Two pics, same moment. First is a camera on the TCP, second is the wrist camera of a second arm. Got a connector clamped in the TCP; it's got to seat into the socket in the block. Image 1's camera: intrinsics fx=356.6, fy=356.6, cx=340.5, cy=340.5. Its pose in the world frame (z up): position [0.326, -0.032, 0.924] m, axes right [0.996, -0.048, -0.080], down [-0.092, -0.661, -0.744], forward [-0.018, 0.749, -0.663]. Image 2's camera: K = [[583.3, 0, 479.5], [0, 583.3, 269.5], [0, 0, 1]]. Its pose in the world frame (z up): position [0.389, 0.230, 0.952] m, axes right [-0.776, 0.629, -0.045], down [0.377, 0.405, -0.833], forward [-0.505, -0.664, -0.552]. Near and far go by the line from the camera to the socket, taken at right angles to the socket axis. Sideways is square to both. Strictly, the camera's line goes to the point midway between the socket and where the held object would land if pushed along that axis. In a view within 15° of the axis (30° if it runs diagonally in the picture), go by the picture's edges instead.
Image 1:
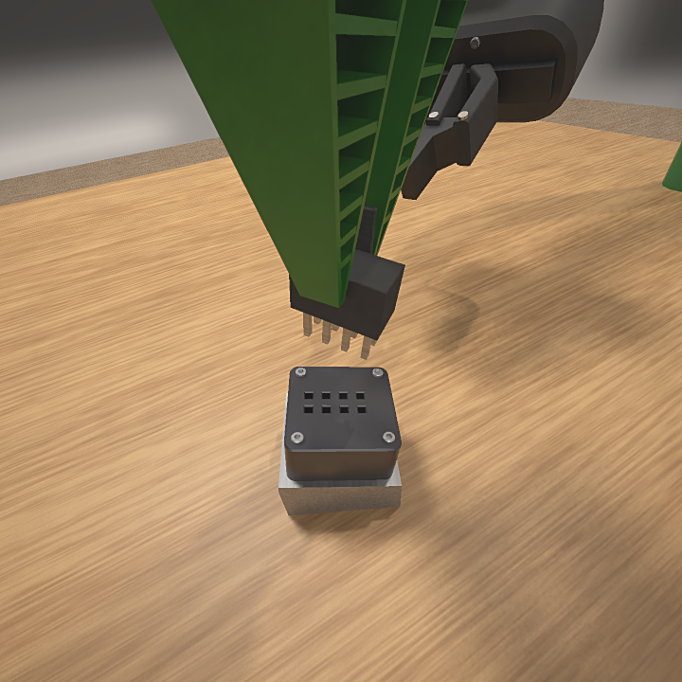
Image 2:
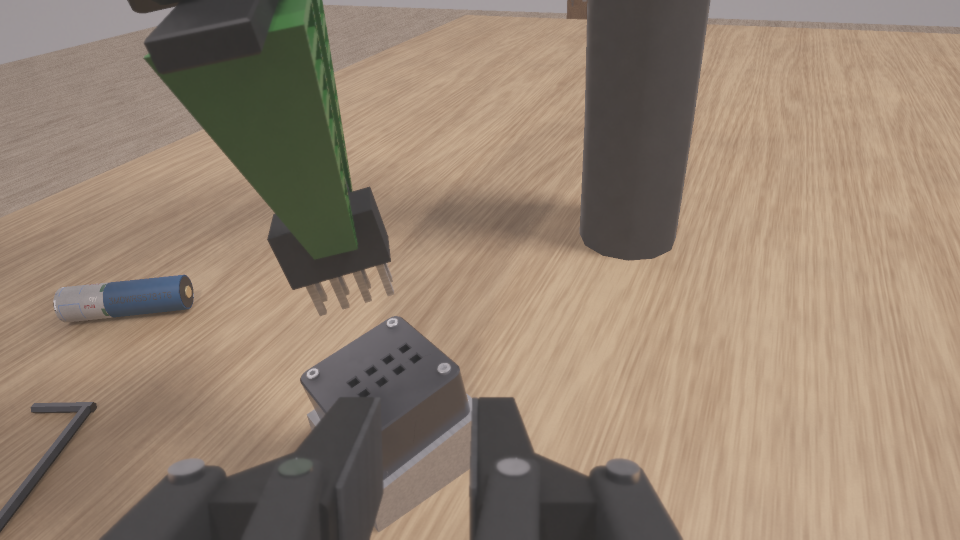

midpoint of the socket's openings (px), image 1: [335, 402]
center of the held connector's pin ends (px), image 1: [340, 338]
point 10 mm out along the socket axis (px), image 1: [336, 387]
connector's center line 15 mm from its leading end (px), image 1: [342, 309]
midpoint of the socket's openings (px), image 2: [384, 369]
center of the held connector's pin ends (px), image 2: [357, 296]
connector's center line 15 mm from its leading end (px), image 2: [342, 262]
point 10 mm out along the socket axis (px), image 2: [378, 352]
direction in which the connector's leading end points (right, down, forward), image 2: [0.21, 0.80, 0.56]
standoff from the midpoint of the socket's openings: 38.4 mm
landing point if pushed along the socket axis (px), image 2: [385, 369]
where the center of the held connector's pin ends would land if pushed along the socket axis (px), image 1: [335, 402]
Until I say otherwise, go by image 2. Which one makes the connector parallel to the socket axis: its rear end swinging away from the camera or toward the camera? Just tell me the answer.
toward
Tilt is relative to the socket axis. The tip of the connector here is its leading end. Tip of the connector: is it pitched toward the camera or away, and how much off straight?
Toward, 5°
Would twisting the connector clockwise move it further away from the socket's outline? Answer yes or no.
Yes
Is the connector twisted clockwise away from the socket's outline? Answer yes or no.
Yes
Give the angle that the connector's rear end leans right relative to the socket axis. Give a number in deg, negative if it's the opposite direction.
-2
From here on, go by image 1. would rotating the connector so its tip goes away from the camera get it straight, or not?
no
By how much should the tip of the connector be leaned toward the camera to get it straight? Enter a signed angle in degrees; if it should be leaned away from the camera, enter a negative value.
5°
